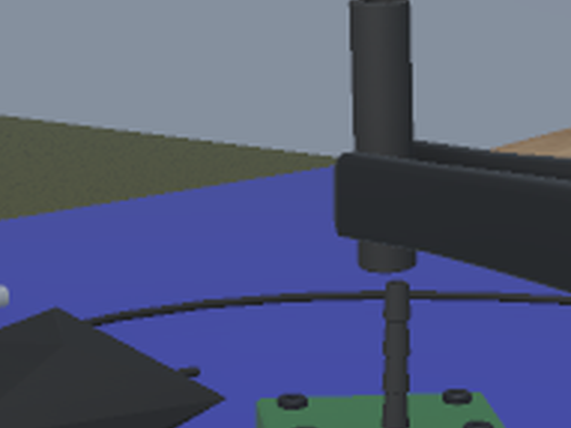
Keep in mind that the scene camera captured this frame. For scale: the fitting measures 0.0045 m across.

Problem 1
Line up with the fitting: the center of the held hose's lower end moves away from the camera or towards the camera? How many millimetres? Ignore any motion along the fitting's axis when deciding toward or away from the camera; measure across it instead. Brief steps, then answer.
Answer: Leading end at (387, 265), fitting at (397, 282)
Gap along the axis ≈ 4.3 mm
Pushed straight on, it lands at (387, 292)
Its miss has a component of 10.1 px towards the camera
Scale that way ≈ 1.46 px/mm
Offset = 10.1 / 1.46 = 6.9 mm
So: 6.9 mm away
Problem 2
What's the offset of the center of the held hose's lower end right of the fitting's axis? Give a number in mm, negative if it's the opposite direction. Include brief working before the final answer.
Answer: Leading end at (387, 265), fitting at (397, 282)
Gap along the axis ≈ 4.3 mm
Pushed straight on, it lands at (387, 292)
Its miss has a component of 10.2 px left
Scale that way ≈ 6.39 px/mm
Offset = 10.2 / 6.39 = 1.6 mm
So: -1.6
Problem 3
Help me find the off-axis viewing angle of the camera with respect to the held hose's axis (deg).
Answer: 74
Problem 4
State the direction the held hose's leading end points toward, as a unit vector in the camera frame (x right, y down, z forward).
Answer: [0.01, 0.95, 0.31]
